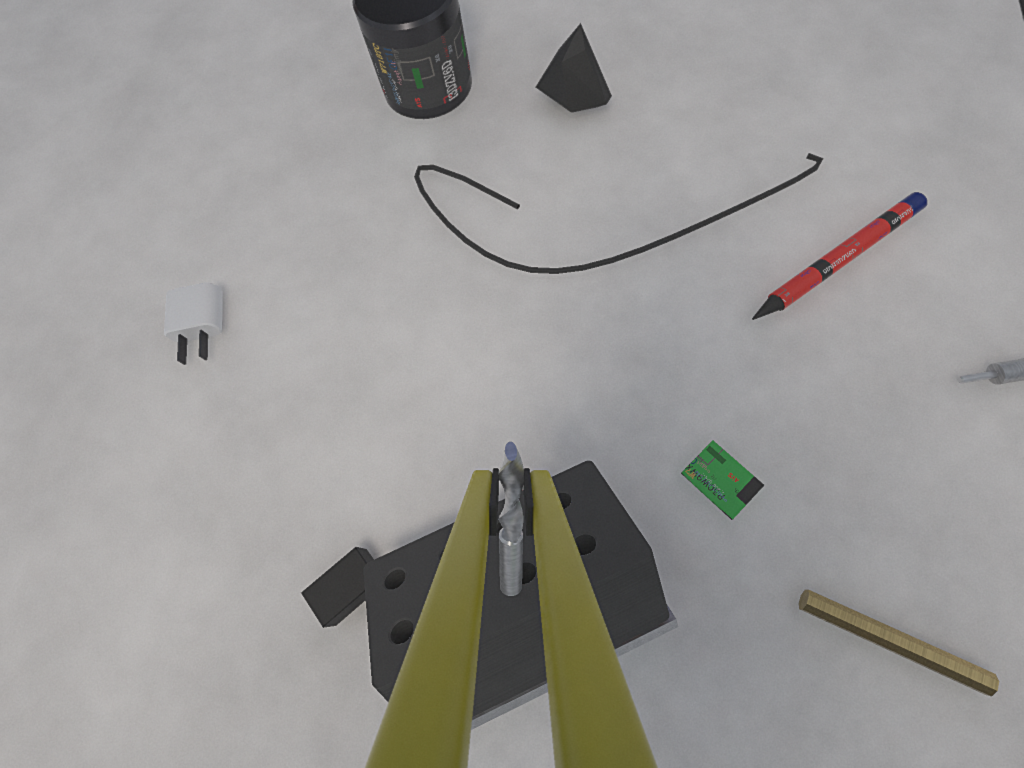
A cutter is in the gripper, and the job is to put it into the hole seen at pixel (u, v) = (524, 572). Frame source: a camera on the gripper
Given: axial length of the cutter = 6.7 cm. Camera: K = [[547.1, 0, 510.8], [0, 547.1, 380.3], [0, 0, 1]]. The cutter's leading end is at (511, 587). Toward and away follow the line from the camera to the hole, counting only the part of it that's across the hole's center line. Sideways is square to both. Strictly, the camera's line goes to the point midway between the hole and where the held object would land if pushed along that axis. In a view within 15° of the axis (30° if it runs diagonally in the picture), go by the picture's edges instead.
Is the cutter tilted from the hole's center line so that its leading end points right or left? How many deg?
Left, 16 deg
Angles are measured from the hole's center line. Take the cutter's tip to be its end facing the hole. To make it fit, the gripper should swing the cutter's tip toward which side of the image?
Right
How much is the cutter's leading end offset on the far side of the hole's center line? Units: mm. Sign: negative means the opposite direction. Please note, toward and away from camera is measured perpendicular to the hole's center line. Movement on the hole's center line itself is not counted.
-10.3
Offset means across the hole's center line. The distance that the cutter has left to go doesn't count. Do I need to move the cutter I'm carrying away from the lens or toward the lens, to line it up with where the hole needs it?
I need to move it away from the lens.
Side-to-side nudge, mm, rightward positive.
6.8 mm
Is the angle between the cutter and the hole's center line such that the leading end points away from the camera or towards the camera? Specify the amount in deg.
Away, 9 deg
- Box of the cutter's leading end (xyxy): [502, 579, 519, 595]
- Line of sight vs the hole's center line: 39 deg
